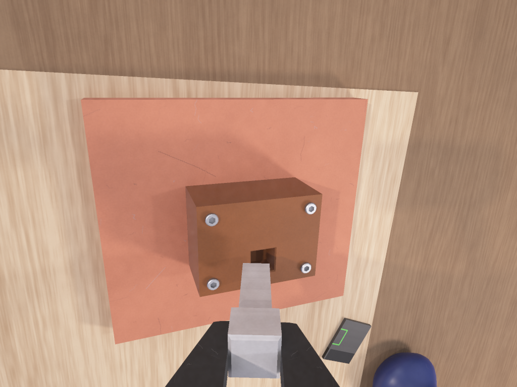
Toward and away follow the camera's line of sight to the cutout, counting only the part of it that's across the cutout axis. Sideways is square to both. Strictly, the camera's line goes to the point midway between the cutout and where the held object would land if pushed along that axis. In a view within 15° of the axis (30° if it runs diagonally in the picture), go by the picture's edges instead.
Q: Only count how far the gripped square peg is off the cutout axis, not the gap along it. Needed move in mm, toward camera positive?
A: -3 mm
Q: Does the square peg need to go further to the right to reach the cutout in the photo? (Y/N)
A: Y
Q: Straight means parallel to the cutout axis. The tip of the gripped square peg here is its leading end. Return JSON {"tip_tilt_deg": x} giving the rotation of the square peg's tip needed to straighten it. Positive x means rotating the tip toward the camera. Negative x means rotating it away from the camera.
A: {"tip_tilt_deg": 12}
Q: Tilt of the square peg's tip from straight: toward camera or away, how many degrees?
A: Away, 12°
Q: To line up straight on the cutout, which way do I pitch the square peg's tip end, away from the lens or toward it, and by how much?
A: Toward the lens, 12°
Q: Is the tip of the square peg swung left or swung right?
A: It's swung right.
